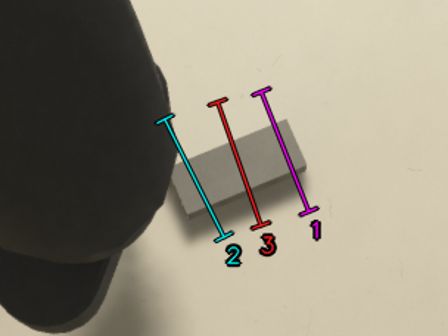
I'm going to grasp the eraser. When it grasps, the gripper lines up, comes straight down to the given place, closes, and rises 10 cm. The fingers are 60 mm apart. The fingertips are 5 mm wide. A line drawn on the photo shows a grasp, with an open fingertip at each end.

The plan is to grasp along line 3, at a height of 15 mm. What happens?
The fingers miss it, and close on air.
